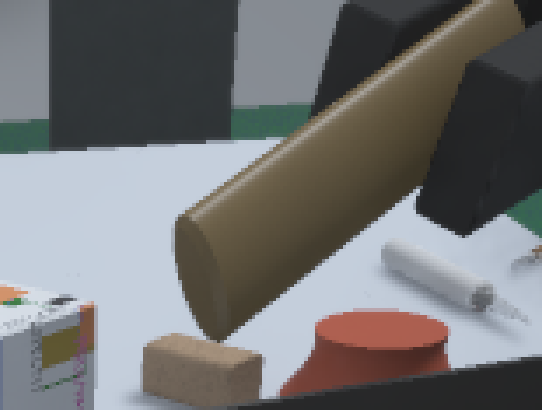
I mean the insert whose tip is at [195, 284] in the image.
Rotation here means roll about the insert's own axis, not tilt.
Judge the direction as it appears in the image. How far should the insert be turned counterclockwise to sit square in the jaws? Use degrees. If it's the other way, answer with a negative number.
-28

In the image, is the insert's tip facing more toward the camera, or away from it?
toward
